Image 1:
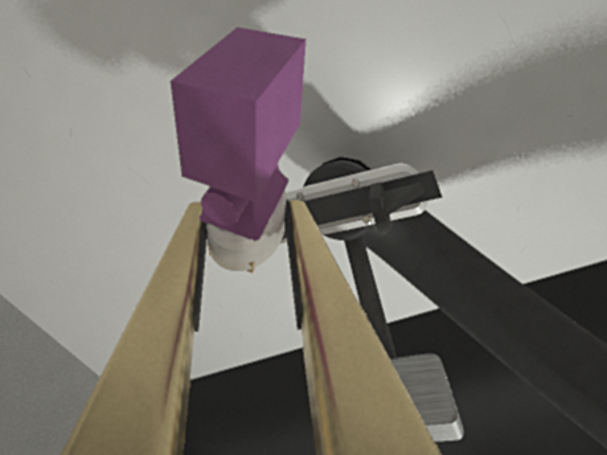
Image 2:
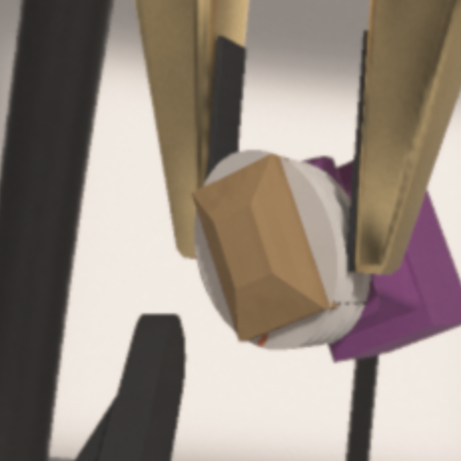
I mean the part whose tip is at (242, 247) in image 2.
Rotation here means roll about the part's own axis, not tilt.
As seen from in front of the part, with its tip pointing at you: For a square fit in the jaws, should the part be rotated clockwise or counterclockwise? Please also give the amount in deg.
clockwise, 25°

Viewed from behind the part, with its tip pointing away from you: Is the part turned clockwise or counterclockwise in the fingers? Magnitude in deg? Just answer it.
clockwise, 25°

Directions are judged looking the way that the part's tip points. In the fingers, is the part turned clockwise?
yes
